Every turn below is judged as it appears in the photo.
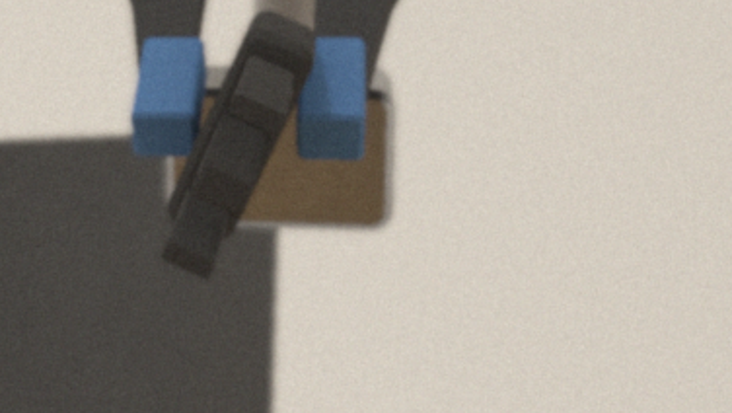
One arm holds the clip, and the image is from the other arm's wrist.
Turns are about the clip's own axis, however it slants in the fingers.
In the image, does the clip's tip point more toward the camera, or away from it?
toward

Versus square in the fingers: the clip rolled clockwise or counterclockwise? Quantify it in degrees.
clockwise, 24.2°
